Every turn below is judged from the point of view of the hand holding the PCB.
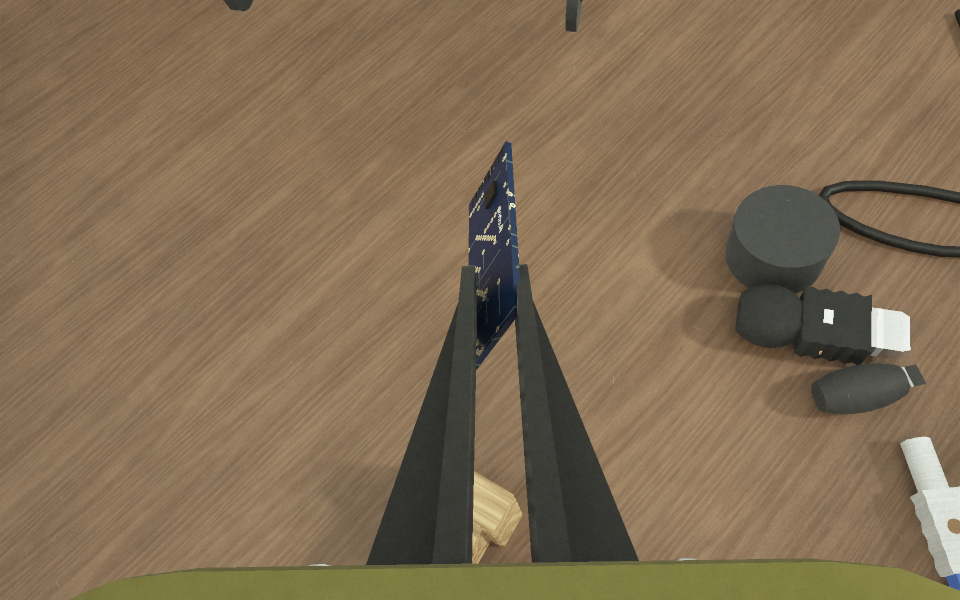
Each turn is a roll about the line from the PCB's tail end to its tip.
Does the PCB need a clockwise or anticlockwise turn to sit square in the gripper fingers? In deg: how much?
Anticlockwise, 26.5°
